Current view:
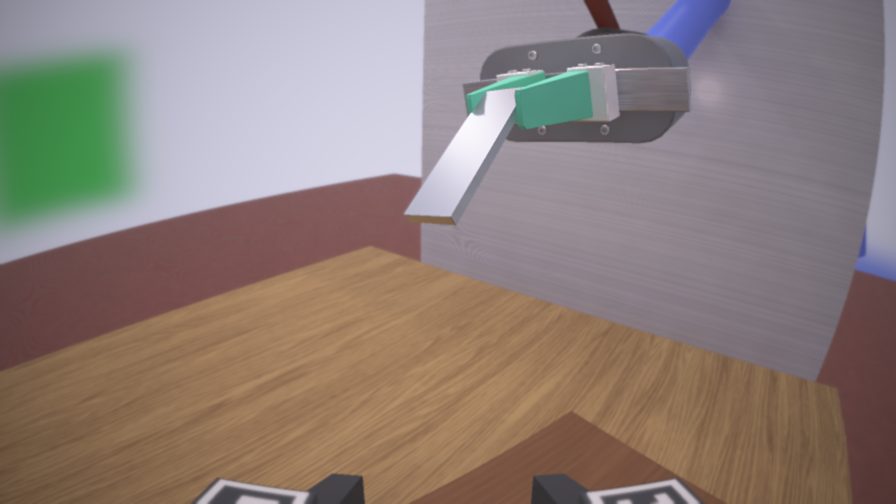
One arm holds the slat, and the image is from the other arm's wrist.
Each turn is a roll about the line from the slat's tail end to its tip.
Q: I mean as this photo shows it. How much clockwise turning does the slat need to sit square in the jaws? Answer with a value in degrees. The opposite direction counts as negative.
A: 1
